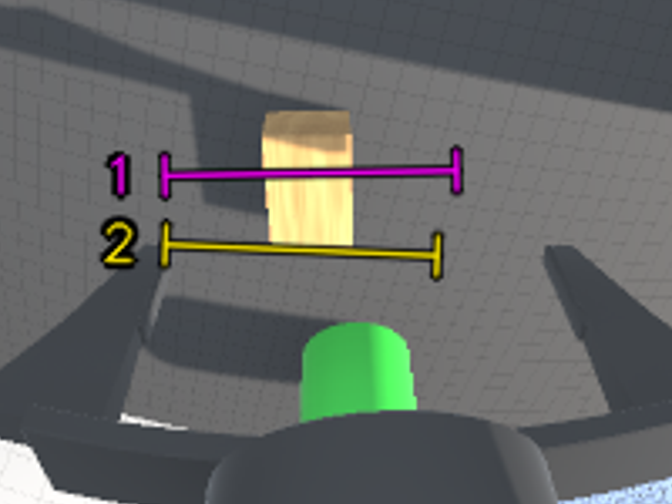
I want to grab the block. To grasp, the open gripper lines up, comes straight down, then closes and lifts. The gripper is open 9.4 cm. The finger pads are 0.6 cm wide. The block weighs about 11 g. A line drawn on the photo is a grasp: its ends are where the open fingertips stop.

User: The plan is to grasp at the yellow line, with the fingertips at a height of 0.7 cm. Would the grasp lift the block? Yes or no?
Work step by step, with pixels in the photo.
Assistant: Open fingertips: (165, 244) and (437, 255)
Way in: clear.
Between the pads: nothing. They close 0.7 cm to the side of it.
Answer: No
